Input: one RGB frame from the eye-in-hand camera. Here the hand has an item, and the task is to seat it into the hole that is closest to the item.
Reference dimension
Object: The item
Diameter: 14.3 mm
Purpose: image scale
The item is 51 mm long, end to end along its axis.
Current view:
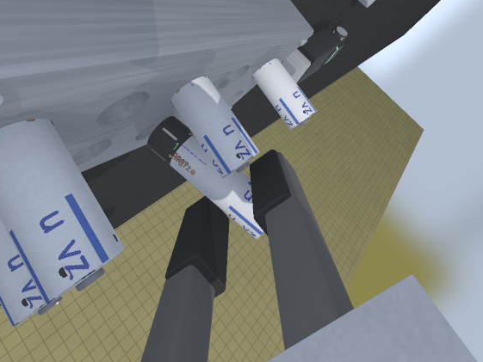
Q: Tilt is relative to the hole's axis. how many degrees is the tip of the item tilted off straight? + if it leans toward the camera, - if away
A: -7°
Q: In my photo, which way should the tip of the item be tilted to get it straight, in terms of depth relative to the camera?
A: Toward the camera
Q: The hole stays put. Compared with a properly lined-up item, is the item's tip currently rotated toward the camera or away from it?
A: The tip is rotated 7° away from the camera.
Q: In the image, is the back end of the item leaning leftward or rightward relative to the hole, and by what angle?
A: Rightward, 16°
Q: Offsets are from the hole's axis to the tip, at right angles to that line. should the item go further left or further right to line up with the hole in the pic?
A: further left
